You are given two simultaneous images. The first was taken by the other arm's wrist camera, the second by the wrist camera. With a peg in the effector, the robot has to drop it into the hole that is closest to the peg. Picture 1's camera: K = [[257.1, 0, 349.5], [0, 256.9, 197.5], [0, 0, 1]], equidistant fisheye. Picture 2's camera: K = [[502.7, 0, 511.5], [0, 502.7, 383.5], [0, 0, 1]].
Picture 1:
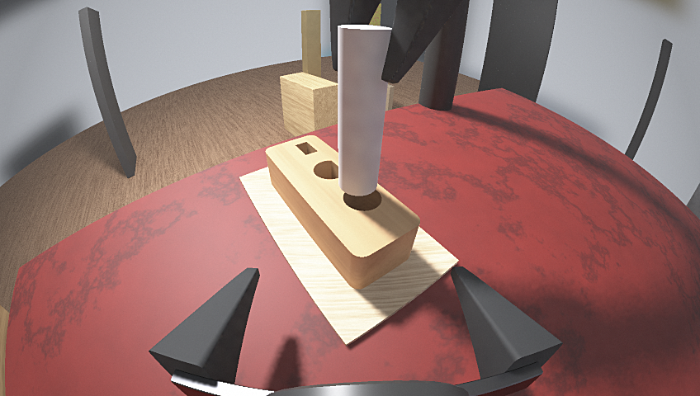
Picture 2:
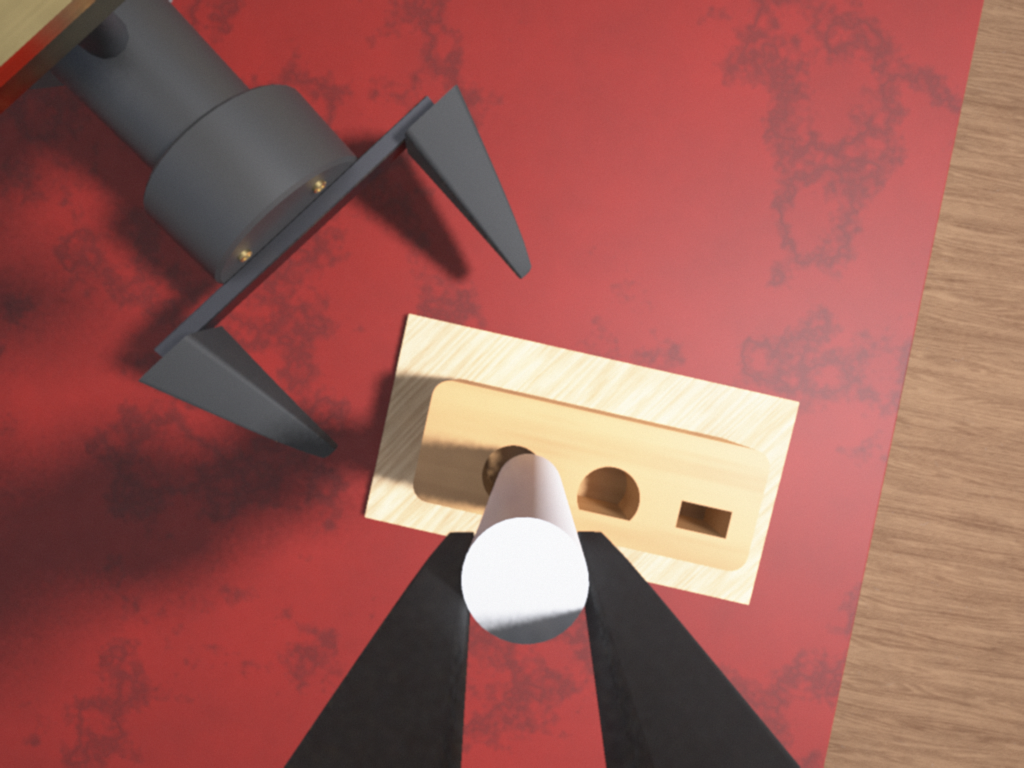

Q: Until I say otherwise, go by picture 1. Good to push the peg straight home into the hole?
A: Not yet. Tilt the peg's tail end 3° away from the viewer, pivoting on its tip. Shift the peg 3.5 mm to the right and 5.5 mm toward the viewer. Then guide it straight in.
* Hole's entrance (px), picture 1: (362, 197)
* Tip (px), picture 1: (358, 182)
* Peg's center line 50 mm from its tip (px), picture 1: (361, 111)
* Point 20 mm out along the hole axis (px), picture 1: (364, 172)
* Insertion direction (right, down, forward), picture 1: [-0.03, 0.76, 0.65]
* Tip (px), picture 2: (528, 486)
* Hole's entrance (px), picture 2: (513, 476)
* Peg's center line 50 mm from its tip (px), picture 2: (527, 520)
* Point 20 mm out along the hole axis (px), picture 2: (512, 488)
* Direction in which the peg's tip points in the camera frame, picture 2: [0.04, 0.01, 1.00]
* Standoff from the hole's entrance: 7.7 mm
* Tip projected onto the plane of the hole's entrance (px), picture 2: (528, 481)
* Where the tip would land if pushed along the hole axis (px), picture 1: (357, 192)
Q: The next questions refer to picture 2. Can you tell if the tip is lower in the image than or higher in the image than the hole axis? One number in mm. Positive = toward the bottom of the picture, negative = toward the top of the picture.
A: +2.2
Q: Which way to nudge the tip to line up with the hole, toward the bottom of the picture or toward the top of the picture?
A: Up
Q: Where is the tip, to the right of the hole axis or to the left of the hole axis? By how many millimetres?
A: Right, 6.1 mm
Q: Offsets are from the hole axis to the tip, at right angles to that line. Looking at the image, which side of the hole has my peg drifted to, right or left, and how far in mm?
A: Right, 6.1 mm
